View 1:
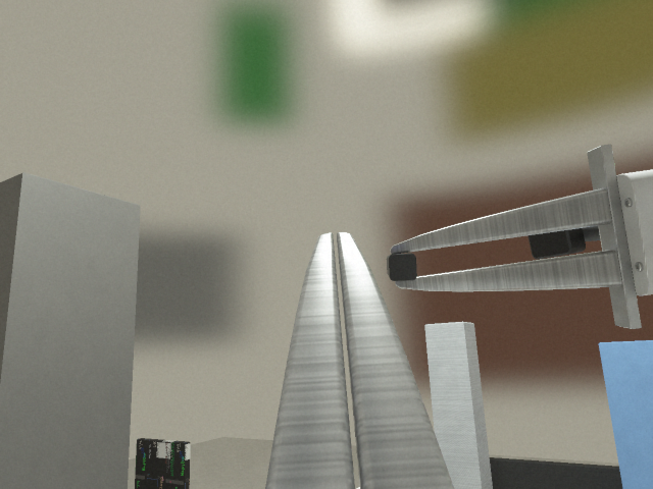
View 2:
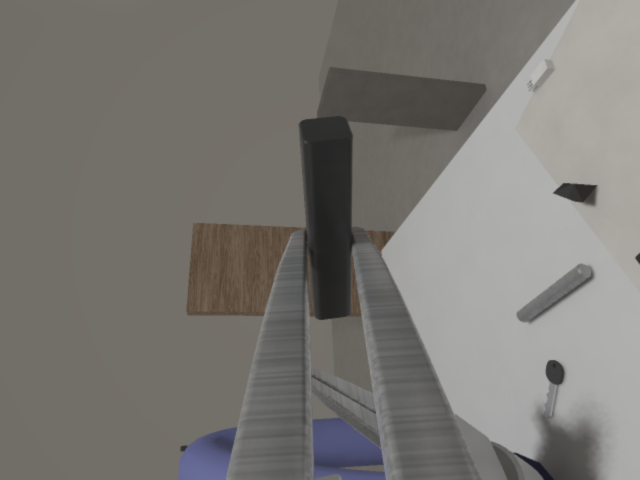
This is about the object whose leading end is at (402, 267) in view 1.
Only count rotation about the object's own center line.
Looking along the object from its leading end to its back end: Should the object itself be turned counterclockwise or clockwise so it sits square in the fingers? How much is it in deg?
Counterclockwise, 5°
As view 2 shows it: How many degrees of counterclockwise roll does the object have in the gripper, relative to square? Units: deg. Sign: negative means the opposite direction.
5
